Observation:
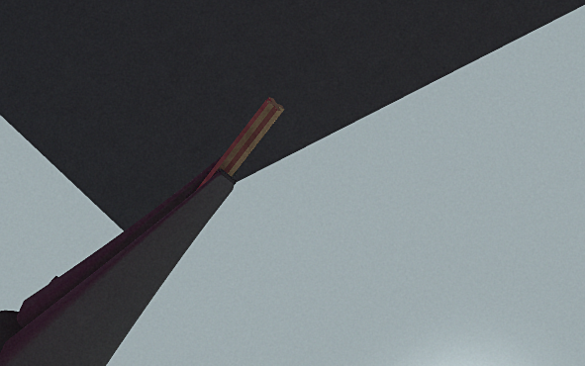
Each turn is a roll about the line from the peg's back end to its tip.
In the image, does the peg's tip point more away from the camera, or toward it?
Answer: Toward
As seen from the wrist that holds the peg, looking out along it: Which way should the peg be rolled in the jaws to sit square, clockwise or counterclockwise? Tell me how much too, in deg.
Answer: Counterclockwise, 31.4°
